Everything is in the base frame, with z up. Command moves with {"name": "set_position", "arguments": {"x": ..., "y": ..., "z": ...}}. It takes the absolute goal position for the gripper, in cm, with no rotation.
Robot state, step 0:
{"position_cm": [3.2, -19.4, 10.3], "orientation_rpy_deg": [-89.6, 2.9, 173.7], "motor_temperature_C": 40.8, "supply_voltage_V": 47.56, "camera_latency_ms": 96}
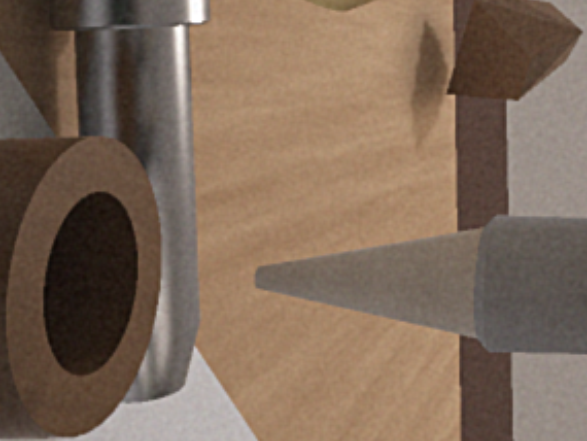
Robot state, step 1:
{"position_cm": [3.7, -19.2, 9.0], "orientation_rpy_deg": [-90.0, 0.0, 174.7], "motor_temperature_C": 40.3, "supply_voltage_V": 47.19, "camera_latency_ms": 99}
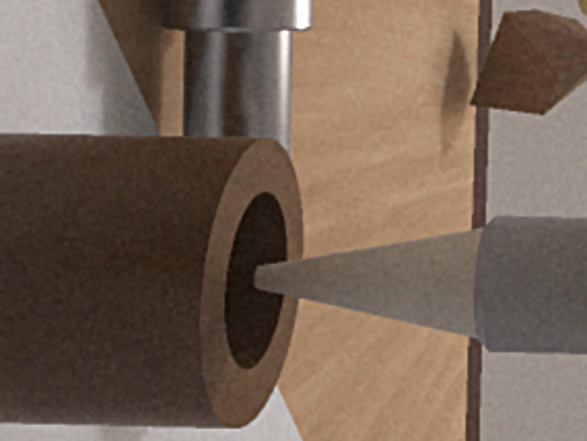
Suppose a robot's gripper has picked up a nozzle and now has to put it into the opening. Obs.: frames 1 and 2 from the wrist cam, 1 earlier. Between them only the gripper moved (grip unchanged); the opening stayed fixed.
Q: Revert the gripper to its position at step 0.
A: {"name": "set_position", "arguments": {"x": 3.2, "y": -19.4, "z": 10.3}}
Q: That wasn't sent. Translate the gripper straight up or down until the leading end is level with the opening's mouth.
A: {"name": "set_position", "arguments": {"x": 3.7, "y": -19.2, "z": 9.0}}
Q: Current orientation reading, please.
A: [-90.0, 0.0, 174.7]
